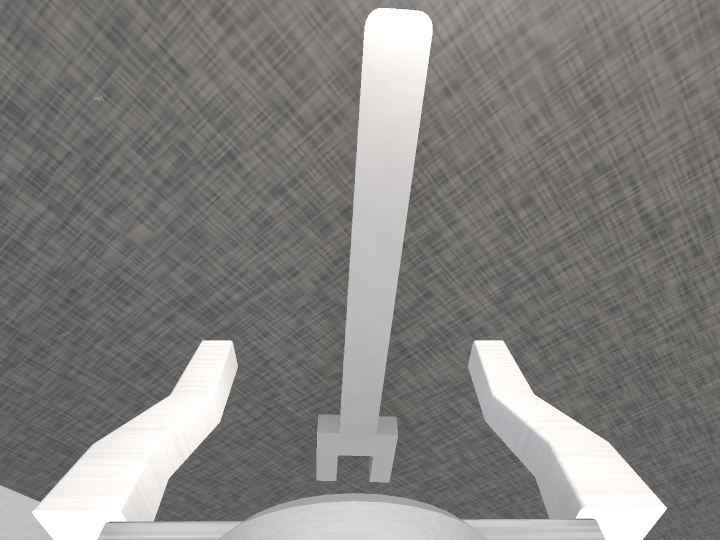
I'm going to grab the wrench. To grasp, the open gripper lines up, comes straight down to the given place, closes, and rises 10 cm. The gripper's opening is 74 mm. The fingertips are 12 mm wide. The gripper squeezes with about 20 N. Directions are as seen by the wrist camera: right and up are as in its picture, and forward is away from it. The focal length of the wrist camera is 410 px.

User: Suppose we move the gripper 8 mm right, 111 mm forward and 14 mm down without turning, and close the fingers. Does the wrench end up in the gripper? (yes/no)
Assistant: yes

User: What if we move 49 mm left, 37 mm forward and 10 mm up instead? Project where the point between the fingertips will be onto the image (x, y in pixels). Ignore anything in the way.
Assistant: (235, 311)

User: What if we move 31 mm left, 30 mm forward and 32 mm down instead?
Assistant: (275, 420)

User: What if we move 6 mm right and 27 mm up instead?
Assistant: (373, 267)

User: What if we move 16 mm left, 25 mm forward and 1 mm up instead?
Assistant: (311, 339)
